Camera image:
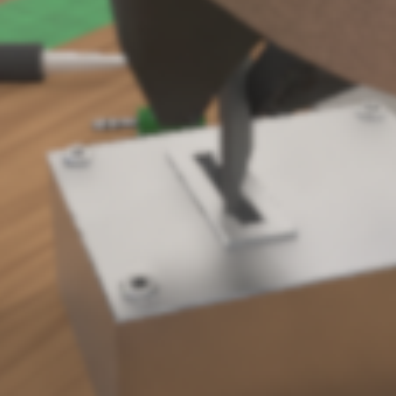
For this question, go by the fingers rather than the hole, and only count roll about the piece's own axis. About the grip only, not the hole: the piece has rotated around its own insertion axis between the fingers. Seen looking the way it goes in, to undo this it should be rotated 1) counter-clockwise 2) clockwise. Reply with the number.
1
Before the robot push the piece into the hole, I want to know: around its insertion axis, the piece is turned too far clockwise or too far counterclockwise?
Too far clockwise
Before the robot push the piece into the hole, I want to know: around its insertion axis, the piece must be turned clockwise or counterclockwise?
Counterclockwise
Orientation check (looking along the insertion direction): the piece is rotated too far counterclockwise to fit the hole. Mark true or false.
False
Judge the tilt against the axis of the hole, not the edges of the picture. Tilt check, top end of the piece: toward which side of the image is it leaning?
Left
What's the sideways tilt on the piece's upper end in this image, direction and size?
Left, 5°
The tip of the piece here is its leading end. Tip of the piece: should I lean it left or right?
Left.
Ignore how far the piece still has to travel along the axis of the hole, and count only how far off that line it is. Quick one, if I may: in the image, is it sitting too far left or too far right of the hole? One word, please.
right
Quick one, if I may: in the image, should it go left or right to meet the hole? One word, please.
left
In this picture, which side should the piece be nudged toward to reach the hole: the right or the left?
It should be nudged toward the left.
